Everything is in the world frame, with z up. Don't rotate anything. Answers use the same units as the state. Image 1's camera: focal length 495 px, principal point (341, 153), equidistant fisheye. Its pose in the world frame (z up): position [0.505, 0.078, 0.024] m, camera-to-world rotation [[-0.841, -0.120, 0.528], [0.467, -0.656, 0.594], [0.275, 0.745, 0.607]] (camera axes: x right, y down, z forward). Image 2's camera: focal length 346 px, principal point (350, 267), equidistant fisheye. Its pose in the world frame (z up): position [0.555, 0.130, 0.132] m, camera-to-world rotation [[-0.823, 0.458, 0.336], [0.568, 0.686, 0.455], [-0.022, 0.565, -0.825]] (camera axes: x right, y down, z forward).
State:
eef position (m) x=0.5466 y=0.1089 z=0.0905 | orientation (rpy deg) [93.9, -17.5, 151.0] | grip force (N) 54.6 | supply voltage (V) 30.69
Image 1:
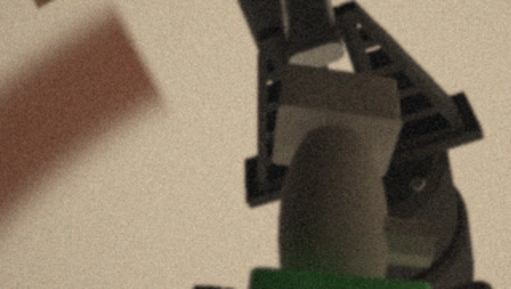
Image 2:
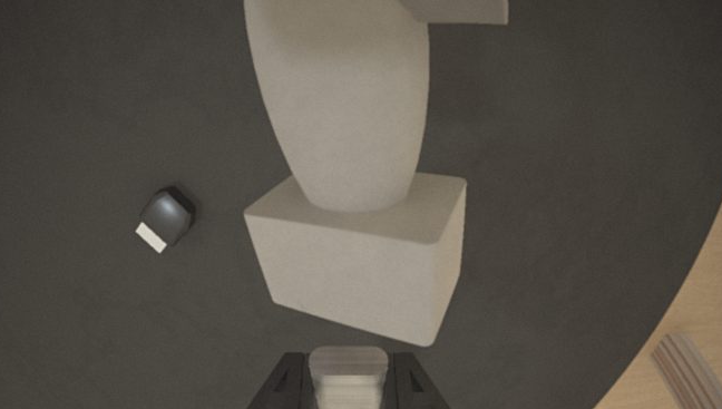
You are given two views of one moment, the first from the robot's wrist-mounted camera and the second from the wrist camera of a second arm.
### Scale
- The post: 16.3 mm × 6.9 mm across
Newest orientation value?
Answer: [93.9, -17.5, 151.0]
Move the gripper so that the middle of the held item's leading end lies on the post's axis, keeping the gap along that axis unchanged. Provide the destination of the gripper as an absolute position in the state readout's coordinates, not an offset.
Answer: x=0.5493 y=0.1075 z=0.0925
